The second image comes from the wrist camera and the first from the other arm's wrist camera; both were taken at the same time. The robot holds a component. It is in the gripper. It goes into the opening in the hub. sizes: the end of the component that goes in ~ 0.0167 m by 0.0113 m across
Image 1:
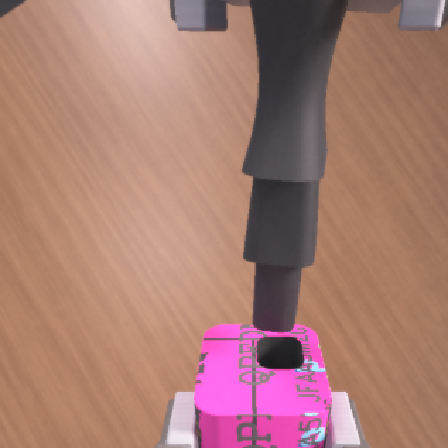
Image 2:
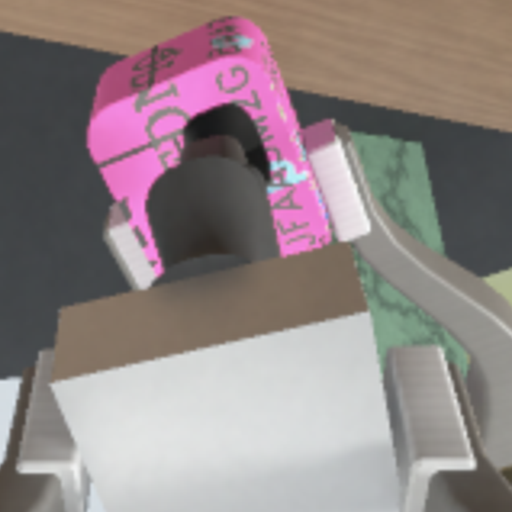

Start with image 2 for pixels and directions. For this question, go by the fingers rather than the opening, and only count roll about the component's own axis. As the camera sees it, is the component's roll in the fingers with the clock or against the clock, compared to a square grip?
against the clock
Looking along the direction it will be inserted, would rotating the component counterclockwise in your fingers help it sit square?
No
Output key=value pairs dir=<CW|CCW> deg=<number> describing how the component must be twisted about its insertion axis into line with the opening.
dir=CCW deg=9
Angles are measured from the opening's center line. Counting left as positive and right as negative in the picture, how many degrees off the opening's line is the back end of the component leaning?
-2°
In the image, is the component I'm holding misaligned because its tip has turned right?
No
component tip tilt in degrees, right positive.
-2
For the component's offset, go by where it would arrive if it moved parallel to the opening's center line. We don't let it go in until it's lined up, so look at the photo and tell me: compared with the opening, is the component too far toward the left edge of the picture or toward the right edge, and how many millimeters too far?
Toward the left edge, 1.9 mm
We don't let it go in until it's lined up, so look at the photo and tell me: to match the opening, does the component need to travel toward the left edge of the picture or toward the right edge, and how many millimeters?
Toward the right edge, 1.9 mm
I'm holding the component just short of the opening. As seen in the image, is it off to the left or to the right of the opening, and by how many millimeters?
To the left, 1.9 mm
